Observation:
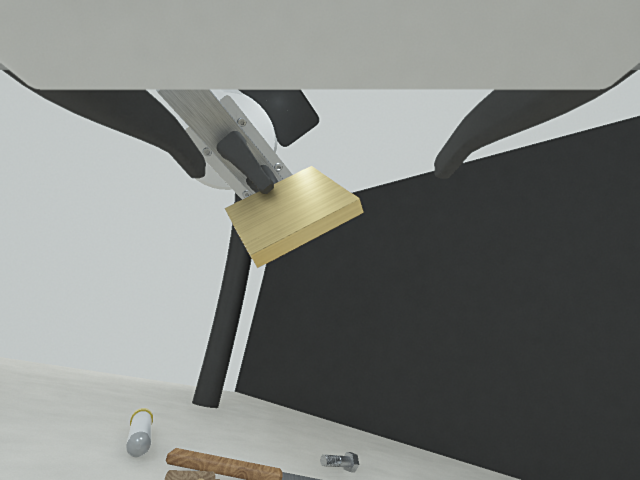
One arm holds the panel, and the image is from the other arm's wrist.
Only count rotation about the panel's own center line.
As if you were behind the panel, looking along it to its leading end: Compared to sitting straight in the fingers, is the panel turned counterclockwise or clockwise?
counterclockwise
